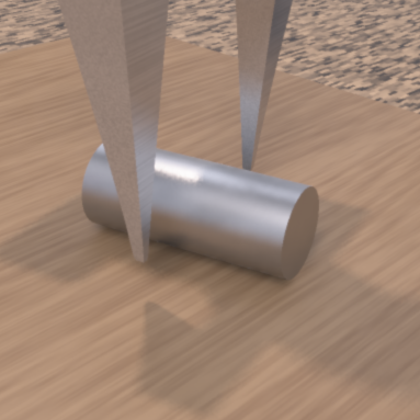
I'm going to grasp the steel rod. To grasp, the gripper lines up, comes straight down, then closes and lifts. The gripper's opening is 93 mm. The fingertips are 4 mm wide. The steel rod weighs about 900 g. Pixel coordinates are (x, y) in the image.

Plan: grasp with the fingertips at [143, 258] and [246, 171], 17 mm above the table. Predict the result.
It's held firmly, and lifts cleanly.
